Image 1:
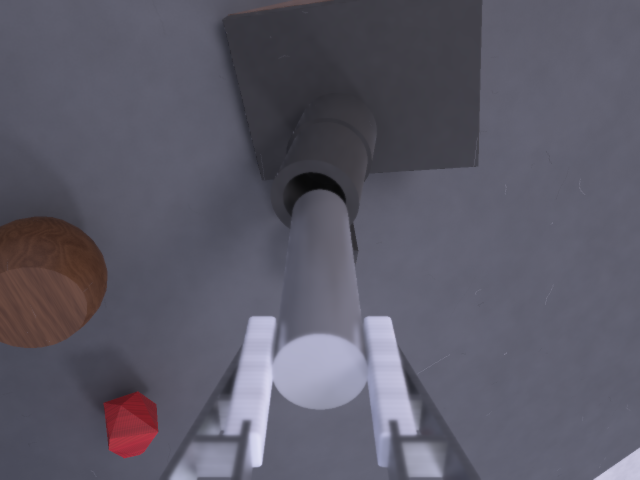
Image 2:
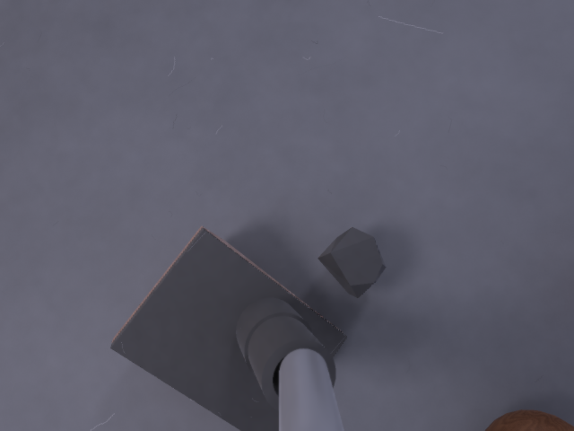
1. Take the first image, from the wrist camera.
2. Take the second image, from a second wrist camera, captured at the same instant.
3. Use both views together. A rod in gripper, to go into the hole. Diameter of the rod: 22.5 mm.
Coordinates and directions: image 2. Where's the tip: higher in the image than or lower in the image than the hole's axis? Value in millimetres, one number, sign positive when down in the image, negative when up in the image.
-4.8

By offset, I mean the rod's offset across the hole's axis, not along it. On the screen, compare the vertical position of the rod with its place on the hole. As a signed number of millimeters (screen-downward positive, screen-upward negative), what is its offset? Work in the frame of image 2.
-4.8 mm

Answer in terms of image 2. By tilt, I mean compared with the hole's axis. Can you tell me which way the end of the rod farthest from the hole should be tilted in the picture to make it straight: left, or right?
Right

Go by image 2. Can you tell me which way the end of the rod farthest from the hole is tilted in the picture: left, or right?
Left
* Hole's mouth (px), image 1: [314, 200]
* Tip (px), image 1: [319, 215]
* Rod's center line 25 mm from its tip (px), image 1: [319, 243]
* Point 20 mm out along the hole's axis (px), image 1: [305, 227]
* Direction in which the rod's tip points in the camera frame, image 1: [0.00, -0.43, 0.90]
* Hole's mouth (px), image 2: [299, 377]
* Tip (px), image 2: [303, 372]
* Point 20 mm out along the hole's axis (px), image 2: [312, 397]
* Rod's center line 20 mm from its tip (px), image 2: [306, 392]
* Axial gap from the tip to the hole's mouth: 5.3 mm
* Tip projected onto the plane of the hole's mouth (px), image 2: [300, 367]
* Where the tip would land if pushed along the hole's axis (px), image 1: [322, 209]
